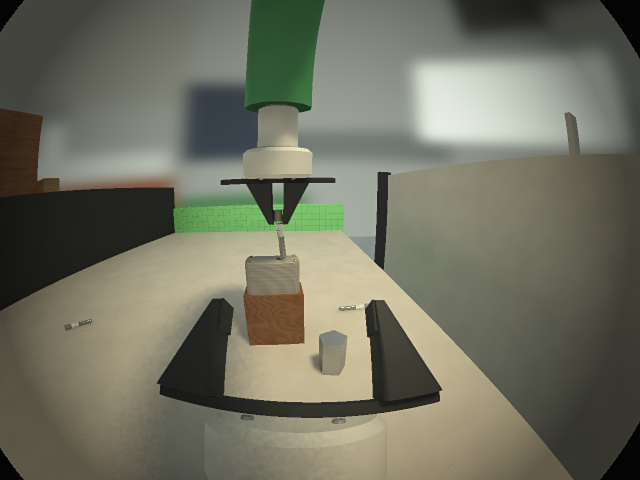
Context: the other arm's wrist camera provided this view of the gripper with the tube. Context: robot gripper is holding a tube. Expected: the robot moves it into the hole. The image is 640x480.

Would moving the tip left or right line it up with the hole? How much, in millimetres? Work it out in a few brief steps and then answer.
Tip at (283, 259), hole at (279, 259)
Gap along the axis ≈ 1.4 mm
Pushed straight in, it lands at (283, 260)
Its miss has a component of 4.4 px right
Scale that way ≈ 0.8 px/mm
Offset = 4.4 / 0.8 = 5.5 mm
Answer: 5.5 mm left
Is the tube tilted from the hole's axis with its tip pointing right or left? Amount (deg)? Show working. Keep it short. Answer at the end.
Tip at (283, 259)
50 mm back along its center line: (278, 219)
If it were straight, that would be at (282, 218)
The difference has a component of 4.1 px left
At about 0.85 px/mm, that's 4.1 / 0.85 = 4.8 mm
Its back end leans asin(4.8 / 50) = 6° that way, so its tip points right
Answer: 6° right
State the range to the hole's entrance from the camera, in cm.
29.5 cm
